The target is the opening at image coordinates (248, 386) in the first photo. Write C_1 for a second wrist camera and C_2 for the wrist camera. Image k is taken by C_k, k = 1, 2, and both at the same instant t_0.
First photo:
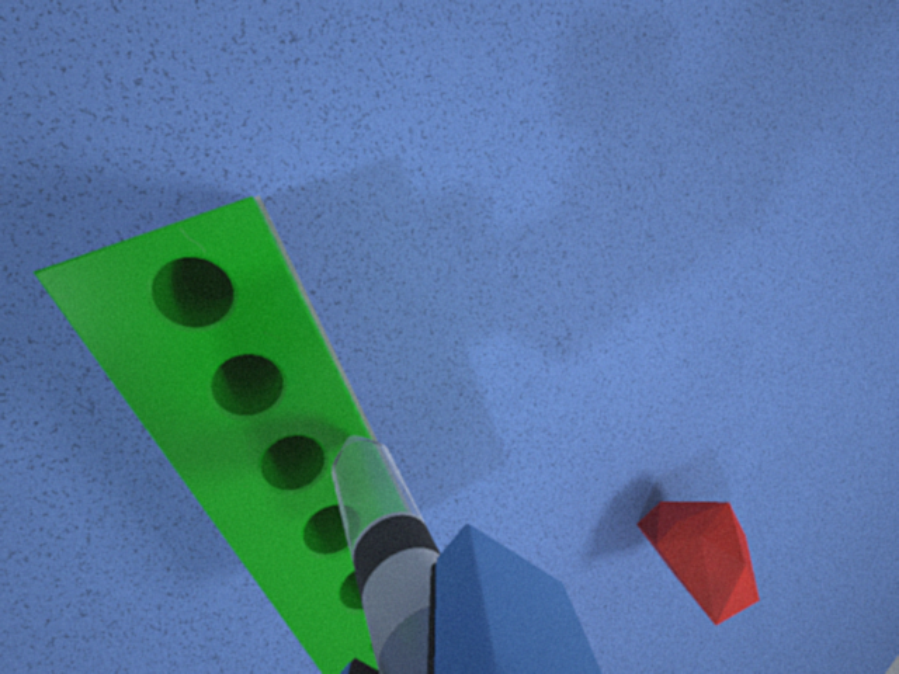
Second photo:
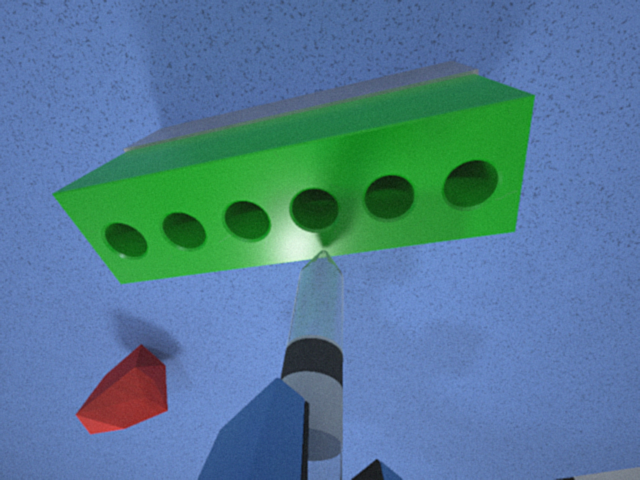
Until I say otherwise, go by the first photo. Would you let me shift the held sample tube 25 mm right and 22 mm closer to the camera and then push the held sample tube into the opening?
Not yet. That move goes the wrong way. Move the held sample tube 25 mm left and 22 mm closer to the camera. Then slide it straight in.
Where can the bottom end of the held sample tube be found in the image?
(353, 441)
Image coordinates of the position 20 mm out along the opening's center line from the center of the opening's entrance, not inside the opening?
(244, 418)
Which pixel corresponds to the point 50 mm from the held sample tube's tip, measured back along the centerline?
(399, 567)
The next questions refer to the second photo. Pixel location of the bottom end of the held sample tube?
(323, 254)
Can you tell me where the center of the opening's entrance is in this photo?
(389, 199)
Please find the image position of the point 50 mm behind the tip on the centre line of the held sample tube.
(312, 372)
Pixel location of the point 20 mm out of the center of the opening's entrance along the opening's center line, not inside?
(397, 229)
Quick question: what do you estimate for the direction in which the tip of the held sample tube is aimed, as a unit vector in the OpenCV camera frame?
[0.07, -0.55, 0.83]
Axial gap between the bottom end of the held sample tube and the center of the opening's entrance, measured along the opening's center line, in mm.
3 mm
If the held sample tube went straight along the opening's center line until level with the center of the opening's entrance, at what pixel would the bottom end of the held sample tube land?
(324, 249)
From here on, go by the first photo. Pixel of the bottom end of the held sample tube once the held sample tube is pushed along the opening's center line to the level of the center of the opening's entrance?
(351, 436)
